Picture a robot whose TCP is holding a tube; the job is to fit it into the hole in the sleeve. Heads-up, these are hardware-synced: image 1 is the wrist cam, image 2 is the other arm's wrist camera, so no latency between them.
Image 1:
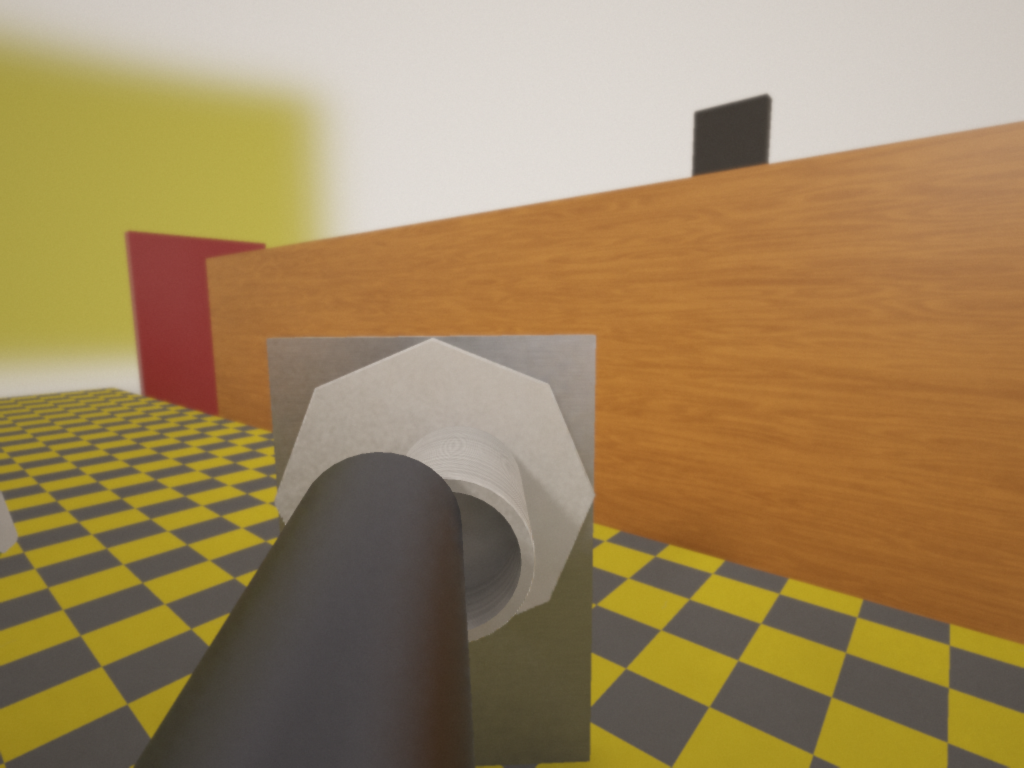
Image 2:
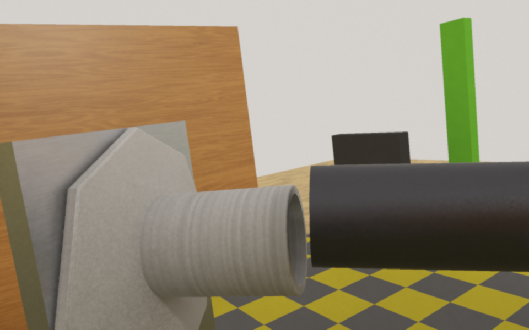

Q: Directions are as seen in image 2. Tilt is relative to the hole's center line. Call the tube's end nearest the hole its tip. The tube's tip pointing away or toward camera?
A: toward
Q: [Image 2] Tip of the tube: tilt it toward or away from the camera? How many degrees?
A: Away, 5.4°
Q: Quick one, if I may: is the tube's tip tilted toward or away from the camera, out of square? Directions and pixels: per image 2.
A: Toward
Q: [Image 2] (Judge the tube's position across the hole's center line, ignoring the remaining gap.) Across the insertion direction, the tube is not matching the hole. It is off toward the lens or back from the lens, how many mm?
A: Toward the lens, 16.4 mm.
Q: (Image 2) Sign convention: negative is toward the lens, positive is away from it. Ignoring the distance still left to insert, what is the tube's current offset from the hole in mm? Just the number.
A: -16.4
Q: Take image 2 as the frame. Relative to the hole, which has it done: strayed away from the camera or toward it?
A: toward
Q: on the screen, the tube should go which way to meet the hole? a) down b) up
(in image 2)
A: a
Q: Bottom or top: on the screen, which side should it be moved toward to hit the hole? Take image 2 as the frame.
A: bottom
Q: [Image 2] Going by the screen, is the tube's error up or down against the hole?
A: The error is up on the screen.
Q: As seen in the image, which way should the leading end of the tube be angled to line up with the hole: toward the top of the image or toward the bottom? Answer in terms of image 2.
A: bottom
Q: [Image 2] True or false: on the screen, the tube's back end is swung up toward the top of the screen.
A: False
